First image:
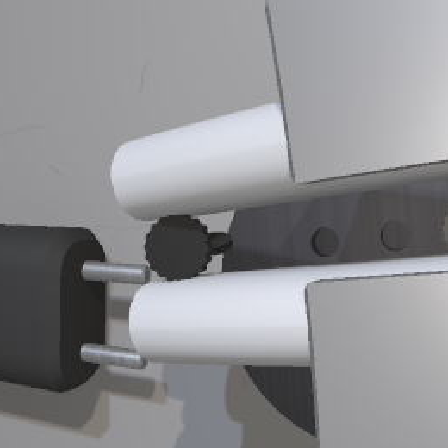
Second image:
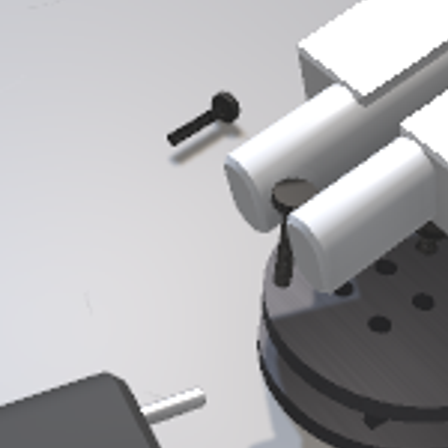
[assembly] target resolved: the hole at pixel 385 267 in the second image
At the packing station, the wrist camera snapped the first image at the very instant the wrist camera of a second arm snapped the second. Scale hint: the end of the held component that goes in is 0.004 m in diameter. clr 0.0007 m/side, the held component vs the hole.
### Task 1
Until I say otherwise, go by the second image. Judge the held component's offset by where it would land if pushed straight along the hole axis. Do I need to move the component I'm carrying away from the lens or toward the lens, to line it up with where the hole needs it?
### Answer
I need to move it away from the lens.
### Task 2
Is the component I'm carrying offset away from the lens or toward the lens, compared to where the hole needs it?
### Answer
It's offset toward the lens.
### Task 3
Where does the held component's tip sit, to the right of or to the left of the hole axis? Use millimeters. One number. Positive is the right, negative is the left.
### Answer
-22.3
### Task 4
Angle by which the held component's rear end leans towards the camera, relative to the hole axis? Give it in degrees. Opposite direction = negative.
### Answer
-2.0
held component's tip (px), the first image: (222, 242)
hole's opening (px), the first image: (395, 235)
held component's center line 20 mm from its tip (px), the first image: (185, 246)
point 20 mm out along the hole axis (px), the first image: (390, 239)
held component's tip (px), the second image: (281, 282)
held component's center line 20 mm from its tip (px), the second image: (293, 210)
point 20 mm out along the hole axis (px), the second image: (400, 202)
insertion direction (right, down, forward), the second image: [-0.09, 0.71, 0.70]
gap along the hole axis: 9.4 mm
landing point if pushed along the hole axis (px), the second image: (278, 312)
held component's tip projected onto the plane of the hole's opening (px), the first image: (237, 241)
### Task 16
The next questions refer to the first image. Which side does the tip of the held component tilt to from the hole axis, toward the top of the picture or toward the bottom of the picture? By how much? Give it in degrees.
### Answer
down, 0.4°
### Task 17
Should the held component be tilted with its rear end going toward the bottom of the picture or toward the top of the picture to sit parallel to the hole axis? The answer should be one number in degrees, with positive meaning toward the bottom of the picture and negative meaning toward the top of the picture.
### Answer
0.4
